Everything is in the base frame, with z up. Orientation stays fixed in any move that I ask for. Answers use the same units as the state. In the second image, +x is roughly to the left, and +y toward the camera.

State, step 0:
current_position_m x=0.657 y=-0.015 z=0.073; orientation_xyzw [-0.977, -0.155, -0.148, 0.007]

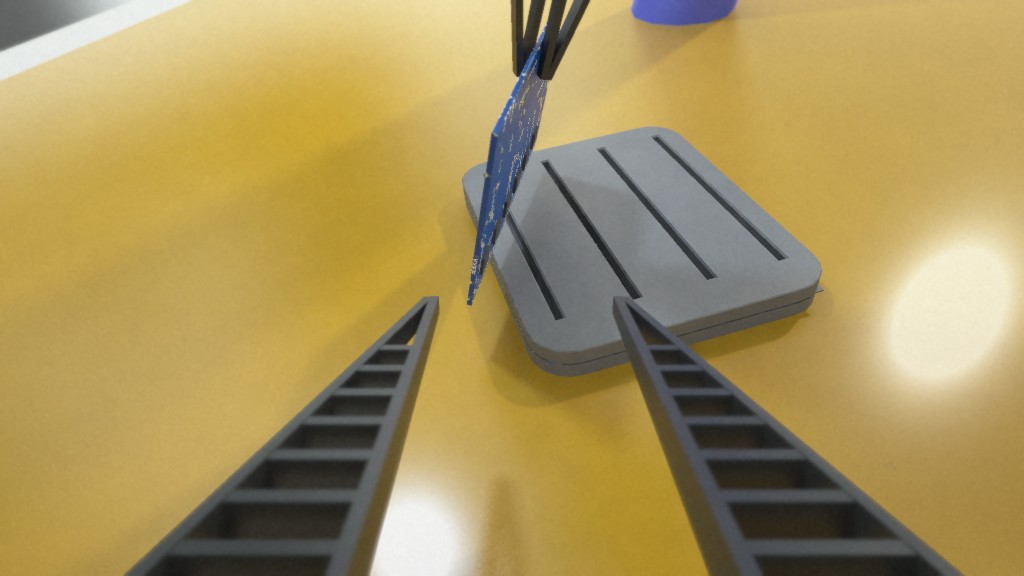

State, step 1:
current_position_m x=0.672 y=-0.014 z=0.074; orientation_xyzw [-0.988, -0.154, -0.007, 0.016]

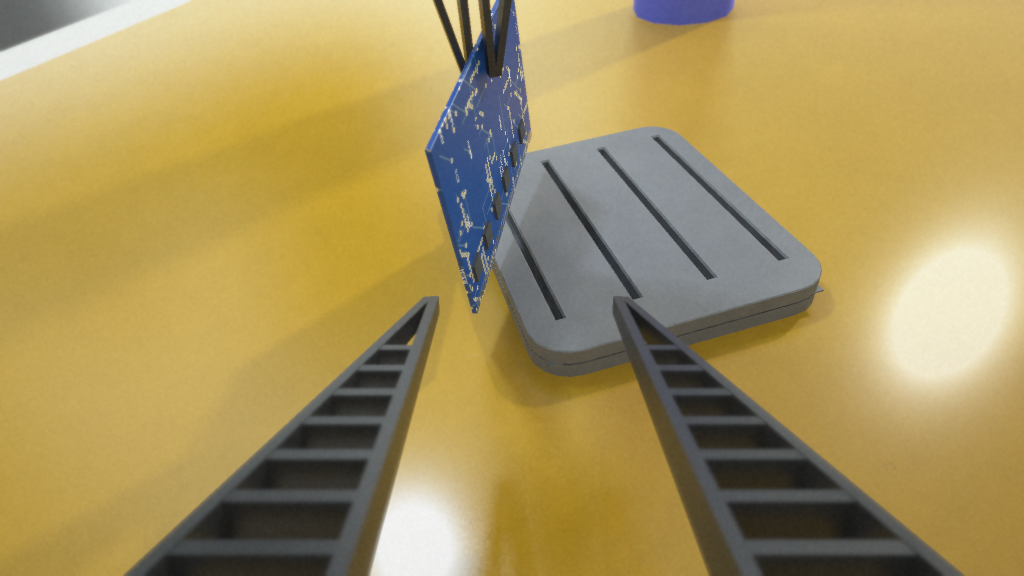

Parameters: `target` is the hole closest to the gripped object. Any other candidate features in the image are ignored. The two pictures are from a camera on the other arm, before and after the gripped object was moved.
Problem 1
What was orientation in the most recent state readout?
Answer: [-0.988, -0.154, -0.007, 0.016]
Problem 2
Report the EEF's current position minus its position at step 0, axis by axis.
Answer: x=0.015 y=0.001 z=0.001
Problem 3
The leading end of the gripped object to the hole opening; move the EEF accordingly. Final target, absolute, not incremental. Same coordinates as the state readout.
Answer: x=0.669 y=-0.013 z=0.065
